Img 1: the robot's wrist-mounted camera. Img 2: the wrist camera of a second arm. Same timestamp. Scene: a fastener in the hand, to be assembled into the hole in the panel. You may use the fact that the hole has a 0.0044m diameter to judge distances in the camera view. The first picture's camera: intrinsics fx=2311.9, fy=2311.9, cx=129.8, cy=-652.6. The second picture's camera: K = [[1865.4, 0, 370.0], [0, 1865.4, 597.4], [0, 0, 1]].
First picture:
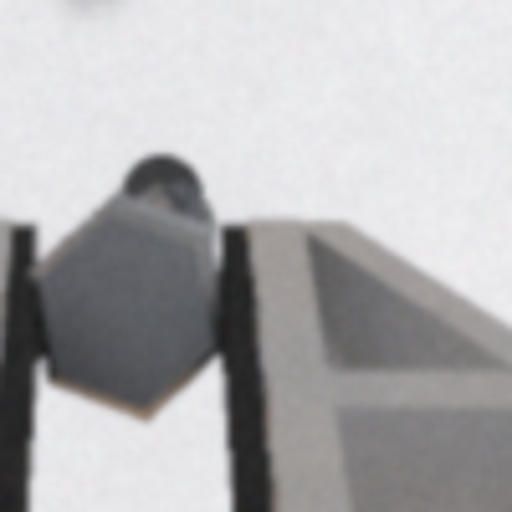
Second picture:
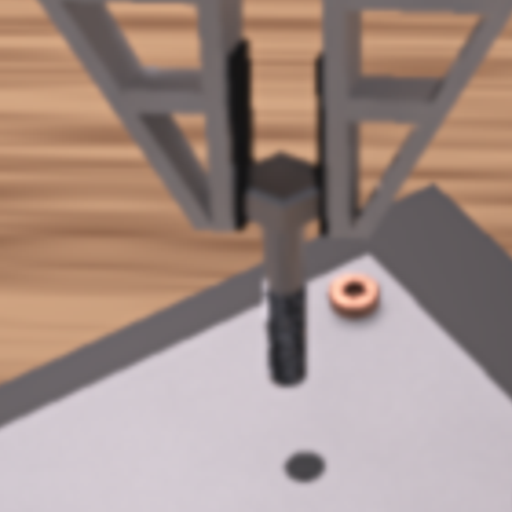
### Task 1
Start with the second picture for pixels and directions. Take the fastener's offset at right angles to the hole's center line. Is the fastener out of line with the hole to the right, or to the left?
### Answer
left
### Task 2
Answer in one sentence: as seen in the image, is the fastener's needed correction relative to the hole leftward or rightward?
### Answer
Its needed correction is rightward.
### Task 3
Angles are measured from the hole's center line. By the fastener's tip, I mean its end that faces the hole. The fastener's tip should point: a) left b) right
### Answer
b
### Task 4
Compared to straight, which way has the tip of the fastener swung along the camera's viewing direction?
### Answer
Away from the camera
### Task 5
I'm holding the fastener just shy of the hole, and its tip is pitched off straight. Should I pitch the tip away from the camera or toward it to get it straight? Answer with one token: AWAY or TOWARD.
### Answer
TOWARD
